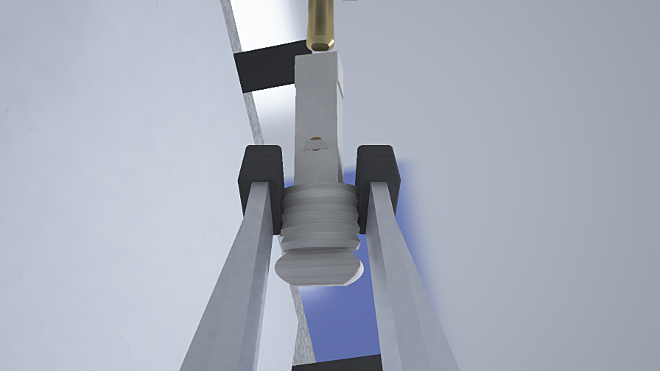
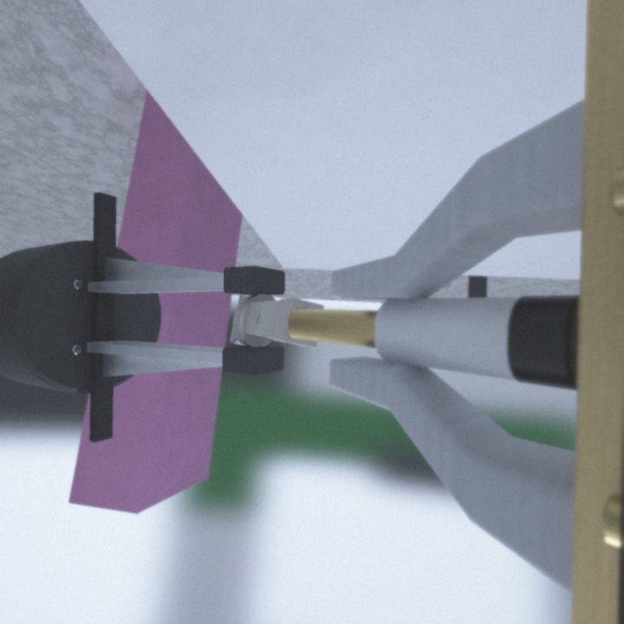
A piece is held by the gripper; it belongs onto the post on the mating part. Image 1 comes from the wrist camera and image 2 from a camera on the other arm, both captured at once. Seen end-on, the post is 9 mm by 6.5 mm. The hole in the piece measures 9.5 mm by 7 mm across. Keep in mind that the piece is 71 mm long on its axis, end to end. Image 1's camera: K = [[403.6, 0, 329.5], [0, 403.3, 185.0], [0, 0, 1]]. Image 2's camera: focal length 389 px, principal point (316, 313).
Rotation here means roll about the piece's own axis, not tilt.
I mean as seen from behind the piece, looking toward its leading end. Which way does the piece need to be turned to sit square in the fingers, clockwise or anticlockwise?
Clockwise

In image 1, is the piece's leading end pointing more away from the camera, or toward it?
Away
